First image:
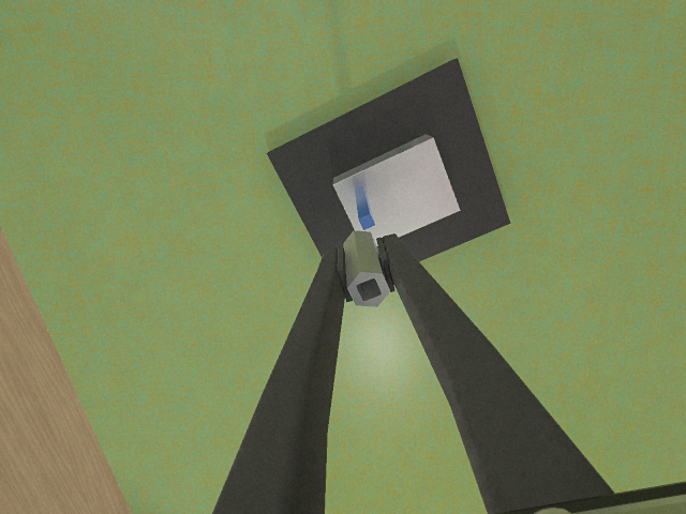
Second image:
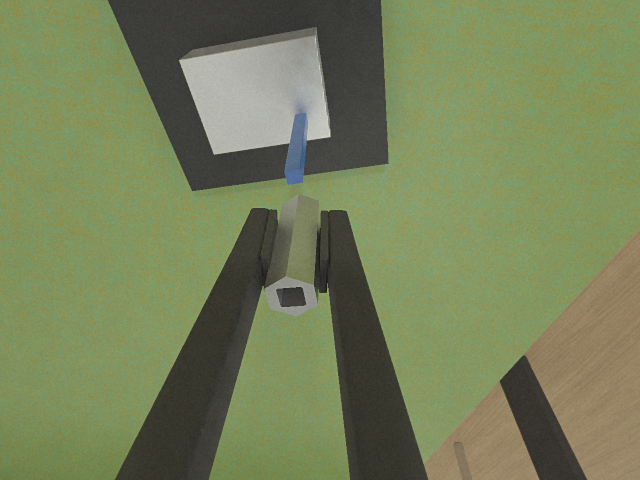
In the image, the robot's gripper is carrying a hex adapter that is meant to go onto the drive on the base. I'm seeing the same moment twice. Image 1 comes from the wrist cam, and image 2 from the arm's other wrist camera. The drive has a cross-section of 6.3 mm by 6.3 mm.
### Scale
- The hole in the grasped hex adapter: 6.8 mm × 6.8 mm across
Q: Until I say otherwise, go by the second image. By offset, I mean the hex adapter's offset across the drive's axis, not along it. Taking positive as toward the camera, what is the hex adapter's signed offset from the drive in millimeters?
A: +1.5 mm

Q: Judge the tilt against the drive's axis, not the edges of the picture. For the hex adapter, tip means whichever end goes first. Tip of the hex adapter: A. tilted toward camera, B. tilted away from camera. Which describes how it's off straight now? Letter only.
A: B

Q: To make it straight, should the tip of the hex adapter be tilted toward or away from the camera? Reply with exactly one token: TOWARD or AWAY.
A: TOWARD

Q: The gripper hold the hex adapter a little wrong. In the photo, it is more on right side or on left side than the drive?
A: Right side

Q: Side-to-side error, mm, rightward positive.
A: 4.6 mm

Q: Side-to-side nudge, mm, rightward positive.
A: -4.6 mm
